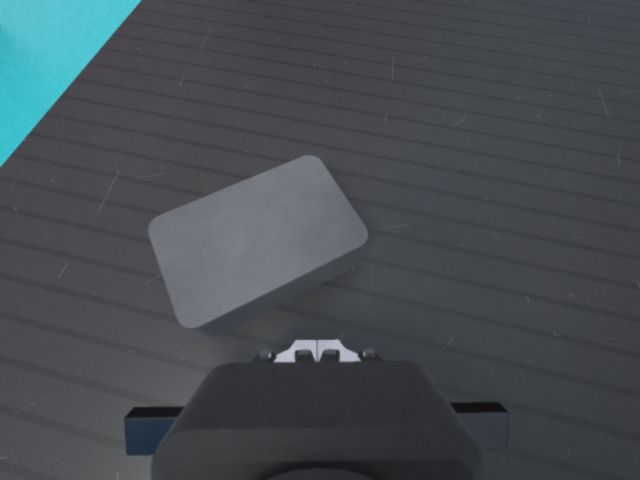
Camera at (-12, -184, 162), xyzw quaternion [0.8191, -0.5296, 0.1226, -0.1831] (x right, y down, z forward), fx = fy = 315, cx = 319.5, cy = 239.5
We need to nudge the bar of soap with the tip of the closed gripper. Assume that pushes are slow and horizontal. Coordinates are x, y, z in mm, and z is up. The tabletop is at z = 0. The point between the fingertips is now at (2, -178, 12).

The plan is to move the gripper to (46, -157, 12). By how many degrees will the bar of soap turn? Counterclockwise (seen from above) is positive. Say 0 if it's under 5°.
9

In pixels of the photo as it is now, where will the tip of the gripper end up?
(316, 253)

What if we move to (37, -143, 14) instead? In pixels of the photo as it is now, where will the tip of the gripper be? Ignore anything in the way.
(282, 254)
